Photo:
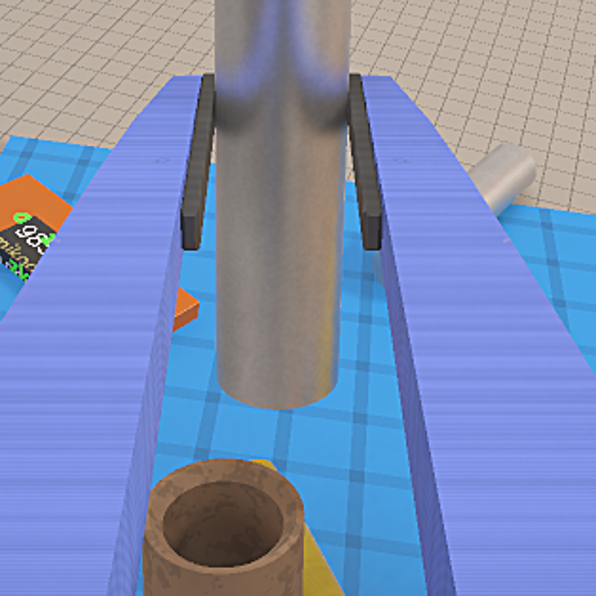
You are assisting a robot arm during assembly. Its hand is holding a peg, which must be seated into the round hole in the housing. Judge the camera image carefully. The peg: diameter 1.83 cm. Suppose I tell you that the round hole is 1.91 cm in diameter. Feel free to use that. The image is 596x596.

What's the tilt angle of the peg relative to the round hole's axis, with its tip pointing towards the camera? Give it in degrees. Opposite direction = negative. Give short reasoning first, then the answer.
Tip at (277, 372)
50 mm back along its center line: (282, 54)
If it were straight, that would be at (282, 58)
The difference has a component of 3.7 px further from the camera
At about 2.64 px/mm, that's 3.7 / 2.64 = 1.4 mm
Its tail end leans asin(1.4 / 50) = 2° that way, so its tip points nearer to the camera
=> 2
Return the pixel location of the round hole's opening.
(223, 512)
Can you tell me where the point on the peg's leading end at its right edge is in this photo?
(338, 372)
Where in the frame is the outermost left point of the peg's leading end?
(216, 372)
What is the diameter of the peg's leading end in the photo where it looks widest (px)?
122 px
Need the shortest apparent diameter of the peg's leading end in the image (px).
70 px
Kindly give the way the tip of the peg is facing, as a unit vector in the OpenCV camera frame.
[-0.01, 0.94, 0.33]
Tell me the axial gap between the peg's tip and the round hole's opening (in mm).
26.2 mm
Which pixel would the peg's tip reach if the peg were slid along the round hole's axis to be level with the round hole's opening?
(274, 513)
